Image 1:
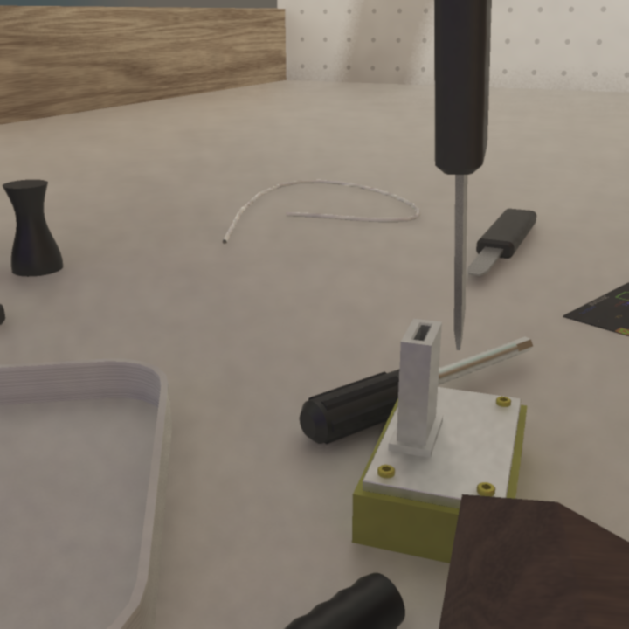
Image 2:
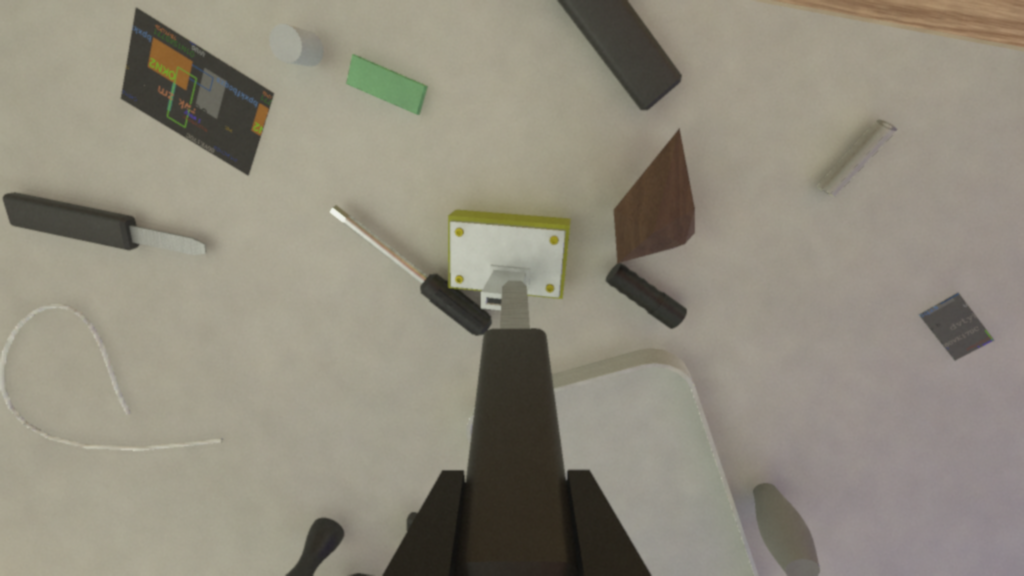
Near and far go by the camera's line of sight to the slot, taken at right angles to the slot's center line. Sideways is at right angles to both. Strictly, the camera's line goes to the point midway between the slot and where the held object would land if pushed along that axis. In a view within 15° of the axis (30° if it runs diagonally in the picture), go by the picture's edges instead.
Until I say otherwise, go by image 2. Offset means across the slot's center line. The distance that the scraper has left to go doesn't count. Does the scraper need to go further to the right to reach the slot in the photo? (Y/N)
N

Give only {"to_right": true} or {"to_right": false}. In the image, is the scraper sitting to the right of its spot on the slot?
{"to_right": true}

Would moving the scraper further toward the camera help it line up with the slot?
No

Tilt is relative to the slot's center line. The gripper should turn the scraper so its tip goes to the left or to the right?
So the tip goes to the right.
